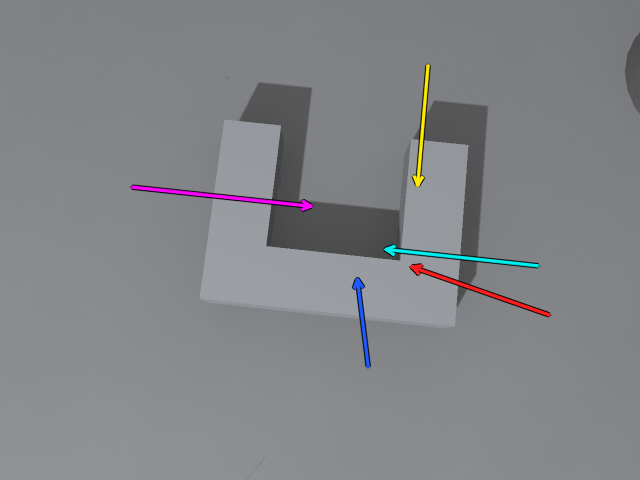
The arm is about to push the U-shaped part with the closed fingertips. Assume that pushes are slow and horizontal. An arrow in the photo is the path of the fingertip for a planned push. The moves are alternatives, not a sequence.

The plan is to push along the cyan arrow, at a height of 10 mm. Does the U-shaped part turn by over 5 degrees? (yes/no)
no

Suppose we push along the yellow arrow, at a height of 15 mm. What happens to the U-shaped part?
It slides, and turns clockwise by about 15° (seen from above).

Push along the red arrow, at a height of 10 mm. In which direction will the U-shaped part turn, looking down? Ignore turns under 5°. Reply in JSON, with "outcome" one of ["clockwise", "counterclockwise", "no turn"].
{"outcome": "no turn"}
